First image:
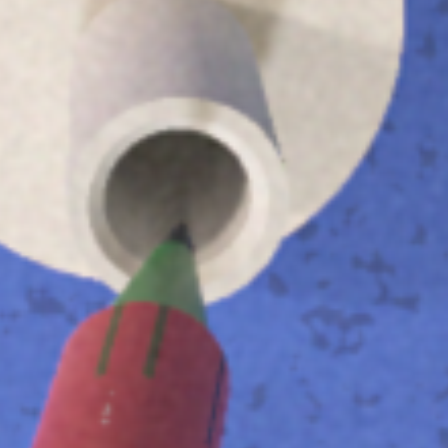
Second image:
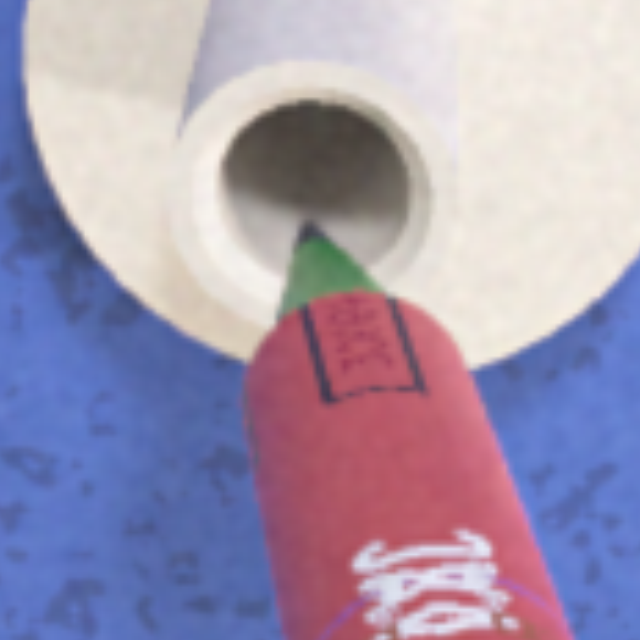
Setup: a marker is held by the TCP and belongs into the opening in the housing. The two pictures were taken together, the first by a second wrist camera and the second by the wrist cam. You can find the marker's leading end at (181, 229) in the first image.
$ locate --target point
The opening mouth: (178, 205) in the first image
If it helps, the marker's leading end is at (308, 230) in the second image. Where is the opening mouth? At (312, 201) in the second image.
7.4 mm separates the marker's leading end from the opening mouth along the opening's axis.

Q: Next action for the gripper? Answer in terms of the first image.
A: Swing the marker's rear end 8° right, pivoting on its leading end. Then push it straight in.
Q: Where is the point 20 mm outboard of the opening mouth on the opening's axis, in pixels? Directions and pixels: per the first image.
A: (185, 269)
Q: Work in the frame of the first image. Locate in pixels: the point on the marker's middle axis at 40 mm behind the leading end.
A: (141, 390)
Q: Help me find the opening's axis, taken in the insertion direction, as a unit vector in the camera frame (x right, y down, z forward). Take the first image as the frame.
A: [0.03, -0.50, 0.87]
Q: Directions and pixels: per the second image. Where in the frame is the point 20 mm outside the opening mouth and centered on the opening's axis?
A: (302, 290)
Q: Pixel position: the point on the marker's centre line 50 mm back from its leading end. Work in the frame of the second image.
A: (375, 465)
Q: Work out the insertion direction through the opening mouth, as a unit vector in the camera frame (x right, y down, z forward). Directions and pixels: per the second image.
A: [-0.03, -0.48, 0.88]
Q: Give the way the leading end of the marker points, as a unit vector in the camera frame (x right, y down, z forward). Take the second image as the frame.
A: [-0.17, -0.44, 0.88]
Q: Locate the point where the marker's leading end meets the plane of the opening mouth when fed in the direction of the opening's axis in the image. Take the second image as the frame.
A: (312, 199)
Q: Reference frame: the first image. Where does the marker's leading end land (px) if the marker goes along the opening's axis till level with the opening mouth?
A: (178, 206)
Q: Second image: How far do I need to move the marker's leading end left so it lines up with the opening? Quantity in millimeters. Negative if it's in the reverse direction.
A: 0
